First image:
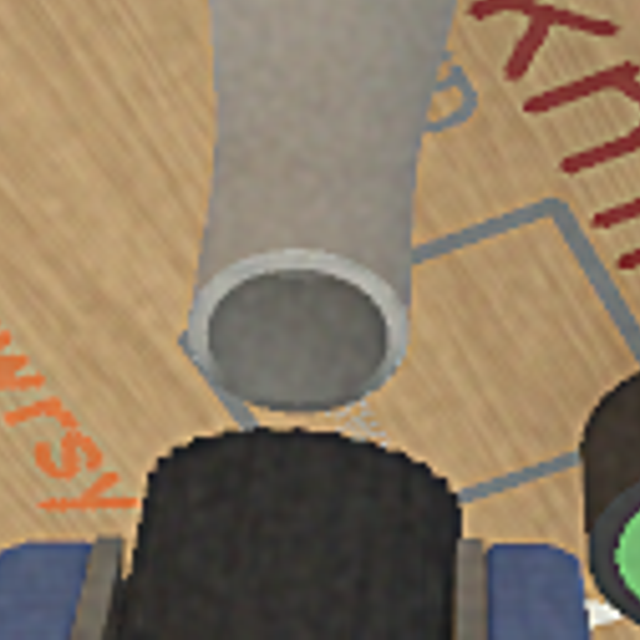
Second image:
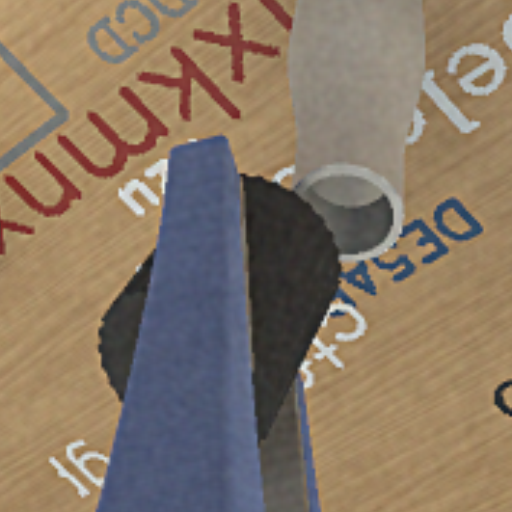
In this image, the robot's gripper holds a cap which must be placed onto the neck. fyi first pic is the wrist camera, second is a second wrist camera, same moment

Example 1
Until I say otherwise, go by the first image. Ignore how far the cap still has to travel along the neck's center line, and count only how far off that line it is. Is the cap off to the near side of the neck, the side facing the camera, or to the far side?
far
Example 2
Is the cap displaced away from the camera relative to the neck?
Yes
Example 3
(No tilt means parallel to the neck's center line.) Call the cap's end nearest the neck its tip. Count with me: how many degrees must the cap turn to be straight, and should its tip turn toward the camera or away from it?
15 degrees, away from the camera.
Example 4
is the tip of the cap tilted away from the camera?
no
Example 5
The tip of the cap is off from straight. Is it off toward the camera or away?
toward
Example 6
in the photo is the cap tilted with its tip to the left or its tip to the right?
right
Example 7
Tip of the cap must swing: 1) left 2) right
1
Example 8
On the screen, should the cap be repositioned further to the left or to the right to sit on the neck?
It should be repositioned further to the left.
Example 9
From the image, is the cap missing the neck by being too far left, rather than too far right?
No
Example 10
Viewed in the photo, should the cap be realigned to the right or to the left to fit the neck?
Left
